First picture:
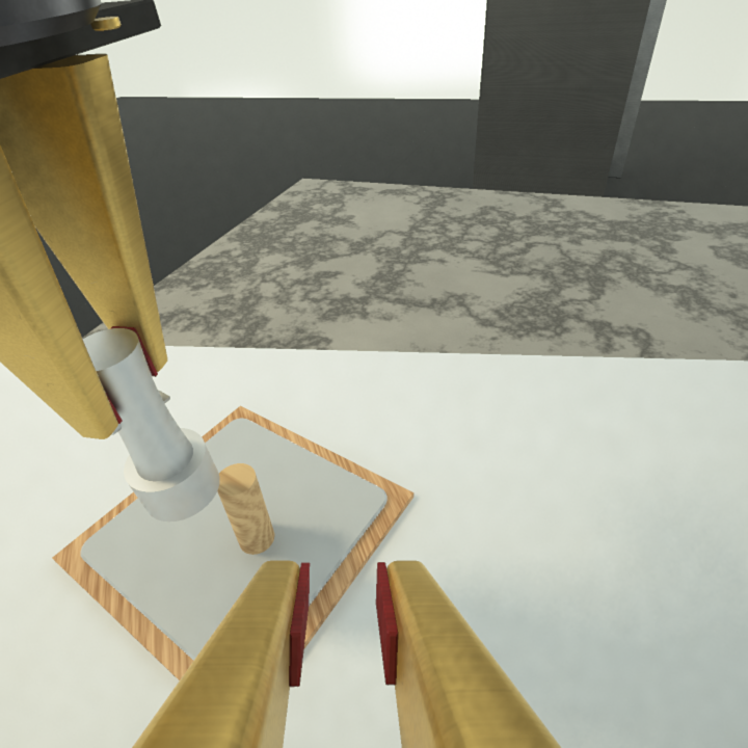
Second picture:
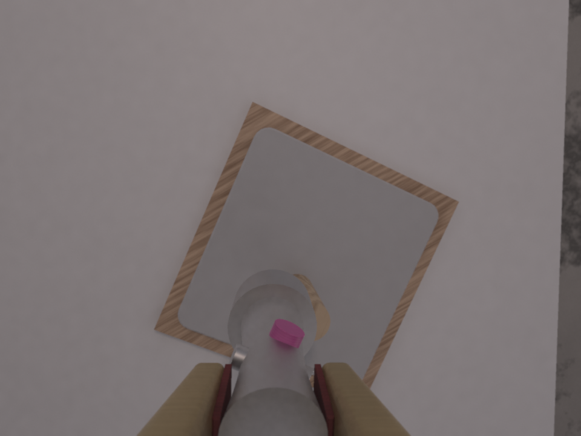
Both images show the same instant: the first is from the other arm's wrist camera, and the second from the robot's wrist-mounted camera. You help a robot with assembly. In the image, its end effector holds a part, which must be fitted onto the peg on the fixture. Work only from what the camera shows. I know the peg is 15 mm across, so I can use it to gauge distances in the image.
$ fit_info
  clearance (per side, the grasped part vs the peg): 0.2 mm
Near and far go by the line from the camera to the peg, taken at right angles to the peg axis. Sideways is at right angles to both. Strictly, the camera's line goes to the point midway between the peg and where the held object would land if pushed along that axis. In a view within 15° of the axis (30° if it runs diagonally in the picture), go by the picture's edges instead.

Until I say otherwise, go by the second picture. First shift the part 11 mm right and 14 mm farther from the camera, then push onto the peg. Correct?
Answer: Not yet. Tilt the part's tail end 3 degrees right, pivoting on its leading end. Then make that move, and guide it straight on.
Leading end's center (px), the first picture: (182, 488)
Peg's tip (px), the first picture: (235, 478)
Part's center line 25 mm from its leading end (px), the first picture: (155, 441)
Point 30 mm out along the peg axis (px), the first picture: (214, 421)
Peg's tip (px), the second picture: (310, 322)
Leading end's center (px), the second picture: (272, 306)
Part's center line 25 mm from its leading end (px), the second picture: (272, 339)
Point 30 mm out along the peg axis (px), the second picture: (327, 363)
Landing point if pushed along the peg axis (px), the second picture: (270, 296)
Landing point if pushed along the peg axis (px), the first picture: (192, 508)
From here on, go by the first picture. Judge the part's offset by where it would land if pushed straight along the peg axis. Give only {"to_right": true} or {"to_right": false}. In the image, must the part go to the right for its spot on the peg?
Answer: {"to_right": true}
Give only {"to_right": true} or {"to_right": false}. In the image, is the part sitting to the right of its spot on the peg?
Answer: {"to_right": false}
